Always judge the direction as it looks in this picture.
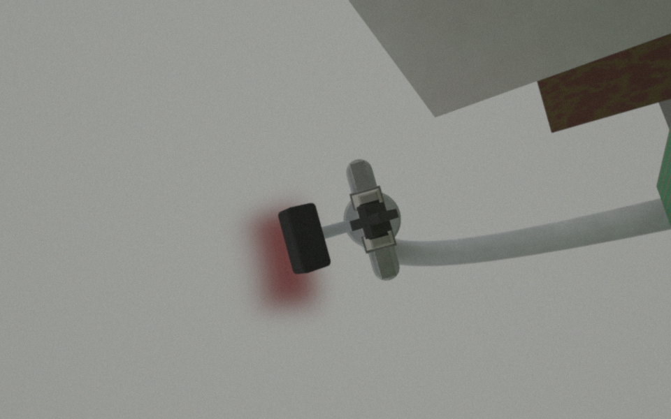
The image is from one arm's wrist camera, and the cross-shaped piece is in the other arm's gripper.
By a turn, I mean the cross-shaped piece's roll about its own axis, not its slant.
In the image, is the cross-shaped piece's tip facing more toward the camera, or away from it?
toward
